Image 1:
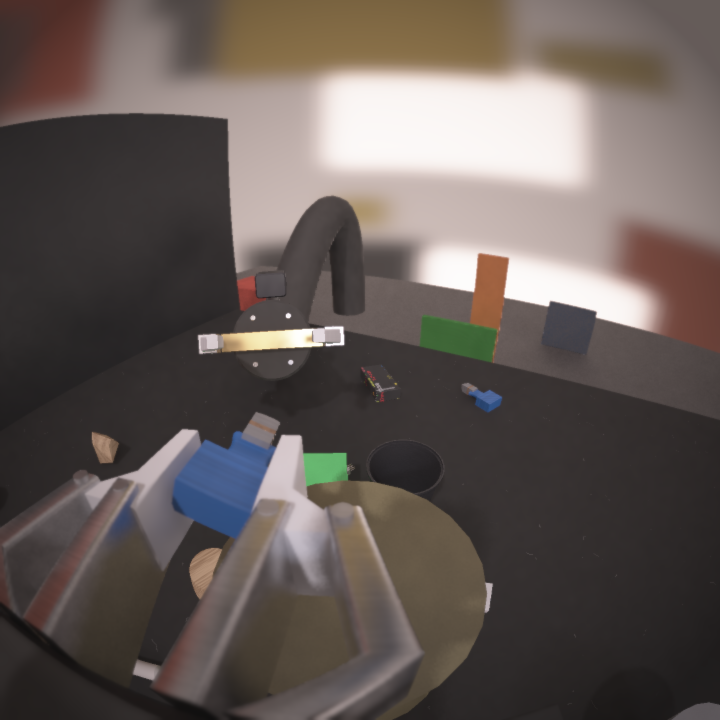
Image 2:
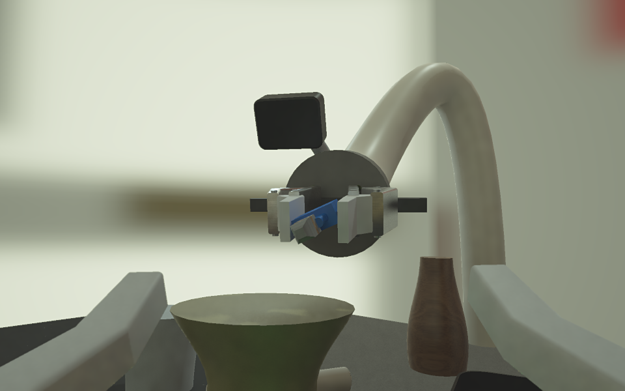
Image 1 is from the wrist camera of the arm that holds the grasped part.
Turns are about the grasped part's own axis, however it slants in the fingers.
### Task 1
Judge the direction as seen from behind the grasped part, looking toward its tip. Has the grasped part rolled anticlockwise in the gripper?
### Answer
no
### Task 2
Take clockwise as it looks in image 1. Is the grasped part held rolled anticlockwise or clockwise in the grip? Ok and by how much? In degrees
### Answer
24.0 degrees clockwise
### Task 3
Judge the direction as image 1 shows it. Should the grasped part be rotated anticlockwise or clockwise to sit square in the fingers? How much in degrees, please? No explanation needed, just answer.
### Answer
24.0 degrees anticlockwise
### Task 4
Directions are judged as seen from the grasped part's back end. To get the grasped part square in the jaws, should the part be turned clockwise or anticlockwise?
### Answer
anticlockwise
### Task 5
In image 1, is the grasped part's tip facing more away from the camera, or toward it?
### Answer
away
